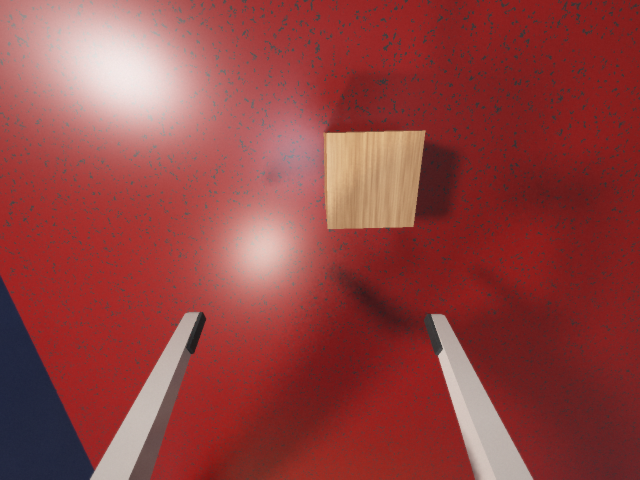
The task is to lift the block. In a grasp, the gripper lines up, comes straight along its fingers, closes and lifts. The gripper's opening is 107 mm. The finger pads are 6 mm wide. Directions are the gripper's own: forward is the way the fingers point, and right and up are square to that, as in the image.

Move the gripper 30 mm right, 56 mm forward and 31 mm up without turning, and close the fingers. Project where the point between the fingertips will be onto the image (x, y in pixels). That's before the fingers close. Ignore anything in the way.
(369, 197)

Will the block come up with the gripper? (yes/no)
yes

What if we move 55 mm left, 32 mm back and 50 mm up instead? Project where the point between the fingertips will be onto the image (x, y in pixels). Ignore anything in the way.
(106, 323)

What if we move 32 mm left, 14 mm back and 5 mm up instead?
(241, 338)

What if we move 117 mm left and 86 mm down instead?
(149, 379)

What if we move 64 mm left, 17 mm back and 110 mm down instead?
(226, 417)
